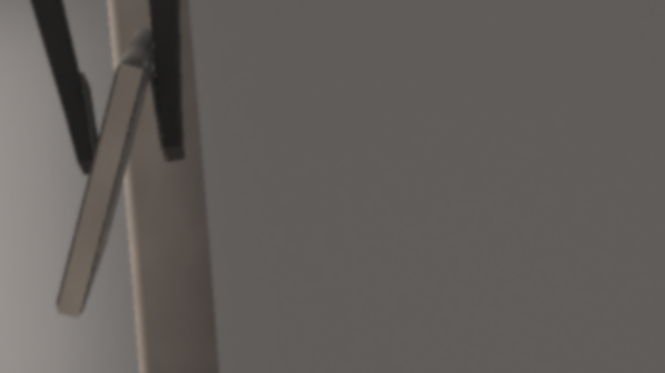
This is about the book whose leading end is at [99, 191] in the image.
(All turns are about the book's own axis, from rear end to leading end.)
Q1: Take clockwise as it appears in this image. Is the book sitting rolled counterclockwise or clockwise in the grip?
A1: clockwise

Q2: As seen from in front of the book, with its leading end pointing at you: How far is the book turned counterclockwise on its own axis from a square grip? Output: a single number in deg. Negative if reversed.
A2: -24.4

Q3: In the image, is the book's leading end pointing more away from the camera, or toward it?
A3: toward

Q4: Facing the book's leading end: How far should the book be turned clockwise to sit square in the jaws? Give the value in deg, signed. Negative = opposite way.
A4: -24.4

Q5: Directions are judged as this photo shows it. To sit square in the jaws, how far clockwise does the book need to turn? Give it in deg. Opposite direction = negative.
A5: -24.4
